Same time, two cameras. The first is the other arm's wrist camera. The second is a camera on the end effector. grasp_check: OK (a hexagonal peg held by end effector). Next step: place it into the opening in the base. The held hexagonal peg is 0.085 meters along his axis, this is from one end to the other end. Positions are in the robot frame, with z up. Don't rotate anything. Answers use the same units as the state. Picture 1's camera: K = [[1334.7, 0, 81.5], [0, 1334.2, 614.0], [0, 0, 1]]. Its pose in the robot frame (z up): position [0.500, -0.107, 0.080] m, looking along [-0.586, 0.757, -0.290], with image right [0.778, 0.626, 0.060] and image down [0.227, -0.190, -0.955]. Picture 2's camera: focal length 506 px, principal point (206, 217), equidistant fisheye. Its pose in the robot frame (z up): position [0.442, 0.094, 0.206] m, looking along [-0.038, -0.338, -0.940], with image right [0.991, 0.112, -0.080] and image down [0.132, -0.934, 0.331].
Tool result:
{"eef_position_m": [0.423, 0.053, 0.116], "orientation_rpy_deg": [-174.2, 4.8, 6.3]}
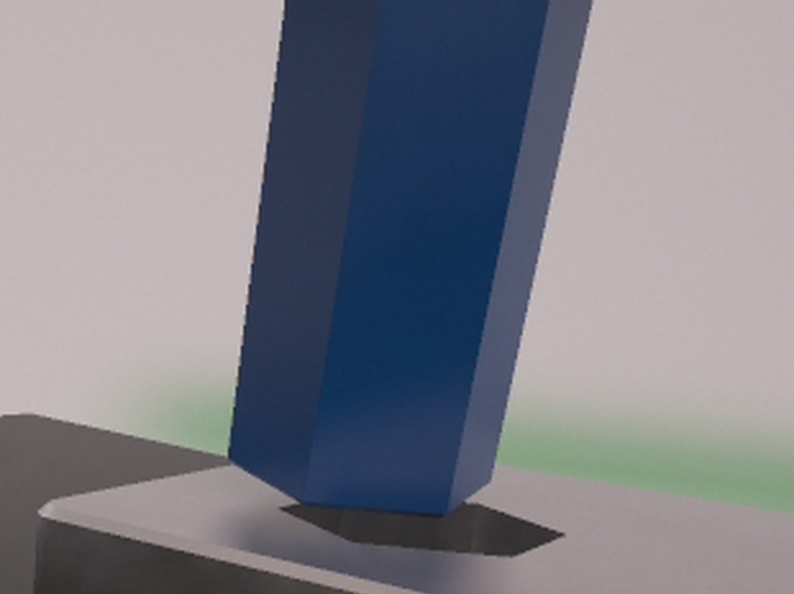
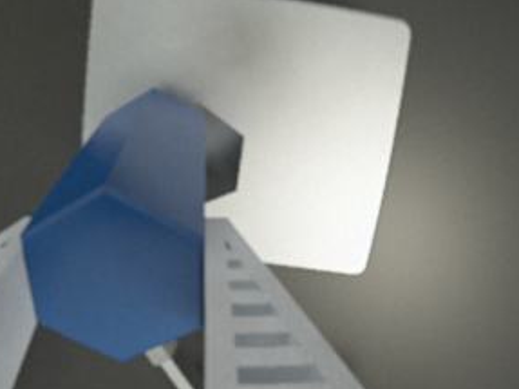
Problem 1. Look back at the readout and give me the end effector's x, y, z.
[0.423, 0.053, 0.116]
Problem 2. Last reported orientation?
[-174.2, 4.8, 6.3]
